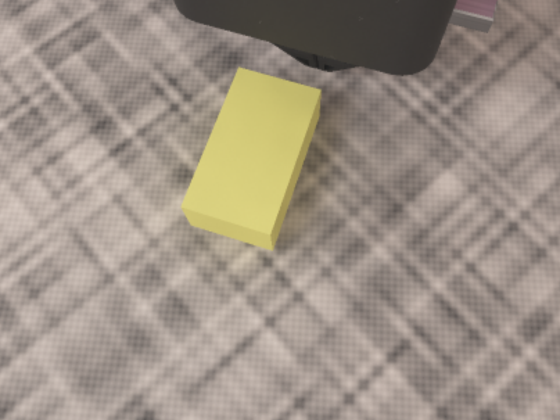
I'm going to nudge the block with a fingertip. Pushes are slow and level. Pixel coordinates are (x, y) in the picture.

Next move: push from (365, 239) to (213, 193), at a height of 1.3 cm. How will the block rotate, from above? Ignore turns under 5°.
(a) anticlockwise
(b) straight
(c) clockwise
c
